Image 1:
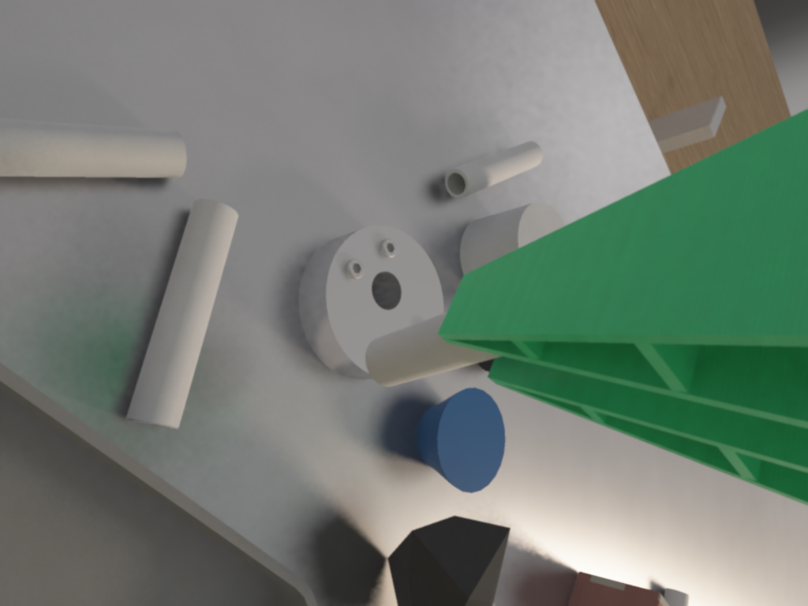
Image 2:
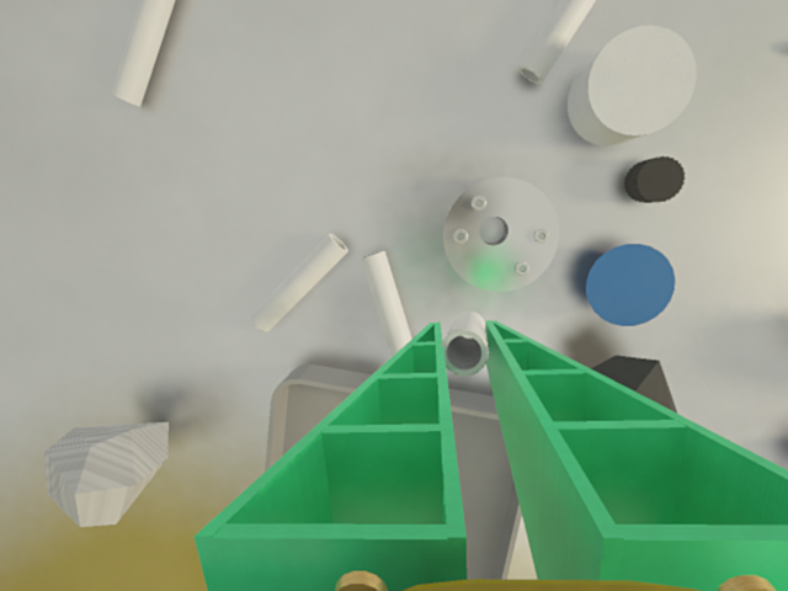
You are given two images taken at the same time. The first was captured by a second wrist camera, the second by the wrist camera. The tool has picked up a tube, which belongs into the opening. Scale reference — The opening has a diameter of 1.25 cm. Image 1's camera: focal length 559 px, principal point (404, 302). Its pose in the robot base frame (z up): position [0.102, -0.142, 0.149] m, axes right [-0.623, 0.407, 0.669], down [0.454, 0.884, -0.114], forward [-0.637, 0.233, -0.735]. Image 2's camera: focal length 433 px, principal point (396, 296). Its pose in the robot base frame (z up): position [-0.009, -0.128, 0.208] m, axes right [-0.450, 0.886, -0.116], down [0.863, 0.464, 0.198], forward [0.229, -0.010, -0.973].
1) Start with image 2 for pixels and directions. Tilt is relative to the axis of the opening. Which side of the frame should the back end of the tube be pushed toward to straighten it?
Right
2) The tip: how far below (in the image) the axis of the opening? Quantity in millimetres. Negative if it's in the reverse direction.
35
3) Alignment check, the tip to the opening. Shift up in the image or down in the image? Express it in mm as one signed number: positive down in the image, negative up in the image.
-35
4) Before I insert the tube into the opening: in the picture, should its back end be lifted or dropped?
Dropped
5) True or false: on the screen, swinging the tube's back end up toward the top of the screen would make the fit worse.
True
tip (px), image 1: (385, 361)
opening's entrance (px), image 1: (386, 290)
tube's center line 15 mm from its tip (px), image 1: (428, 347)
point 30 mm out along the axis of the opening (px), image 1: (456, 276)
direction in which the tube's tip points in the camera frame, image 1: [-0.67, 0.28, 0.69]
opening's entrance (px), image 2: (493, 231)
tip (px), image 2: (469, 326)
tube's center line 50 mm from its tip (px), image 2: (465, 347)
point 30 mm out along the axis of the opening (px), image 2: (502, 235)
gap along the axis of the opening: 31 mm
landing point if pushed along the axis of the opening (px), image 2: (465, 308)
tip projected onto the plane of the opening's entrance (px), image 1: (313, 365)
